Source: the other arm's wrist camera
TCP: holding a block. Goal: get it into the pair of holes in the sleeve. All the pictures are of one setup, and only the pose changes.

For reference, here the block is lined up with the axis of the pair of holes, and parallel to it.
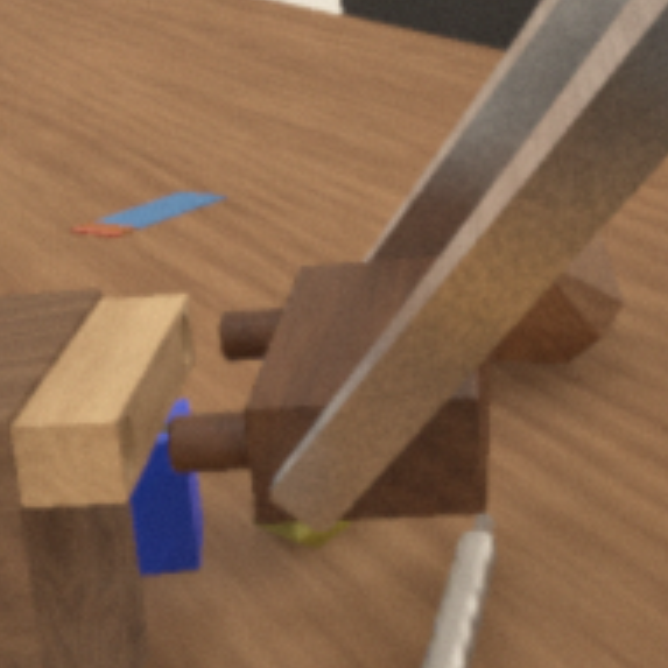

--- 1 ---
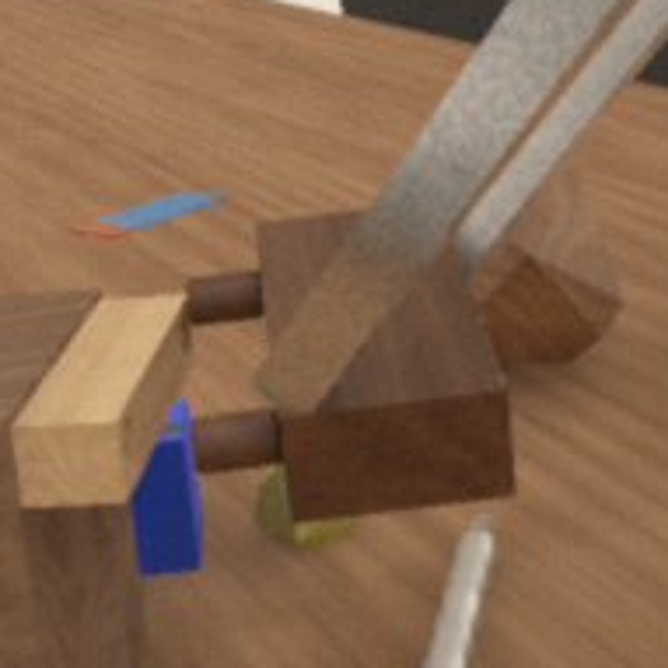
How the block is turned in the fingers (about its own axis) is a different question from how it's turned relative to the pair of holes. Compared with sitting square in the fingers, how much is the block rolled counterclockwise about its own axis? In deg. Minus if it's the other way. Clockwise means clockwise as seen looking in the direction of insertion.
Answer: 26
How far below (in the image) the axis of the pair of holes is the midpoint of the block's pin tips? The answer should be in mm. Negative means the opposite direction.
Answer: -3
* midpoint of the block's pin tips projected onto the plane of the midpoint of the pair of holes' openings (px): (157,370)
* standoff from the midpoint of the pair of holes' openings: 5 mm

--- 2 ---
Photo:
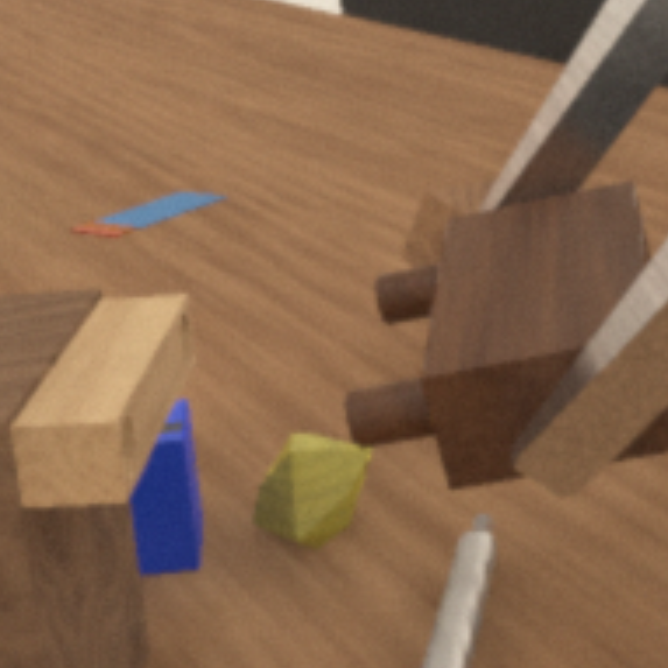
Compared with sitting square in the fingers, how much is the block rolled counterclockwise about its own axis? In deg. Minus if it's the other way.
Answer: -1
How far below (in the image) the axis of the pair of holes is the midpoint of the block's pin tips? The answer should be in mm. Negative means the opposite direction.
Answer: -3
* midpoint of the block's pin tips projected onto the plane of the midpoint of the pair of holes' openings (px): (159,368)
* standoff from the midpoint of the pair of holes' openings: 29 mm

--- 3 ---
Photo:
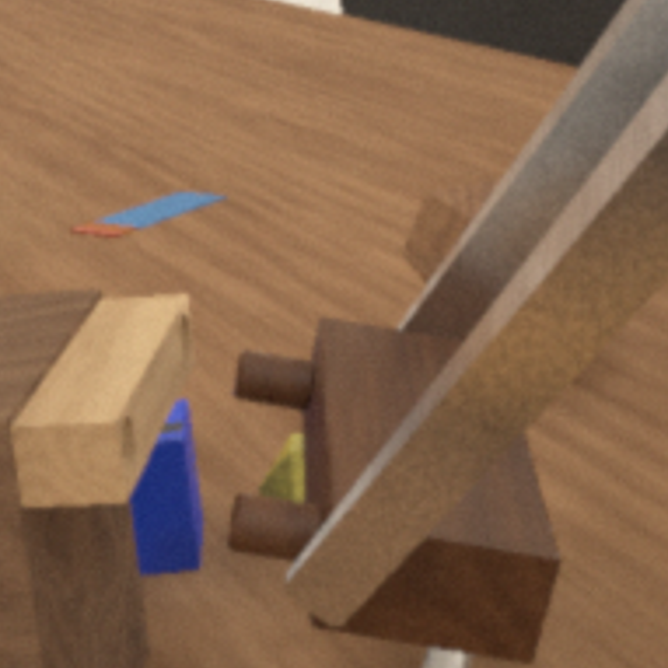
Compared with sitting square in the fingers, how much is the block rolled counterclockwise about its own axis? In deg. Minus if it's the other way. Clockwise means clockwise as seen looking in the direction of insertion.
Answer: 3
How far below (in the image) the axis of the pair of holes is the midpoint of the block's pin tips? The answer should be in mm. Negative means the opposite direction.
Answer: 8
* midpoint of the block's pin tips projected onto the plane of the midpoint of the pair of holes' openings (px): (159,445)
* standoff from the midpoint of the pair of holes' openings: 11 mm

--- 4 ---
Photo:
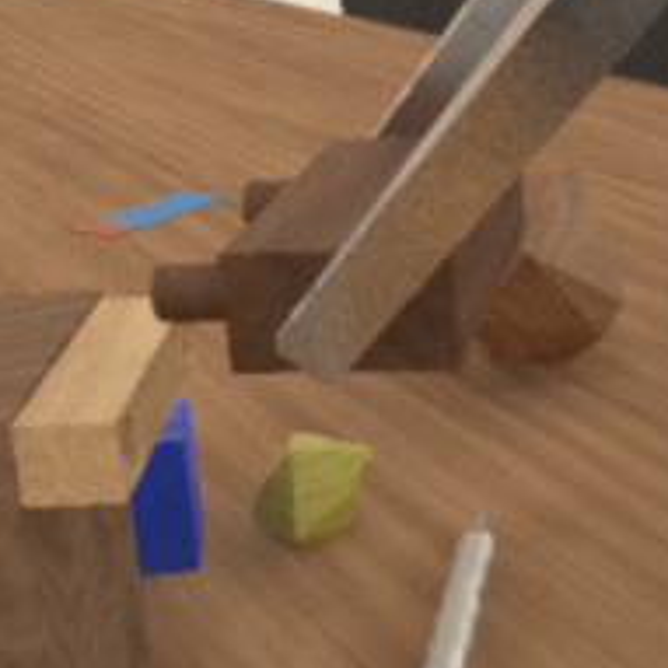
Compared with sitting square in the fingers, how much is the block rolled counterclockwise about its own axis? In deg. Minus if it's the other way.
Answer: 0
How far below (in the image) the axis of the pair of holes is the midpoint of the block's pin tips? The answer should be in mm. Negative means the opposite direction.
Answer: -19
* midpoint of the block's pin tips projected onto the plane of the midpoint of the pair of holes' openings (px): (145,250)
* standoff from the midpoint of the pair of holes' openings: 9 mm
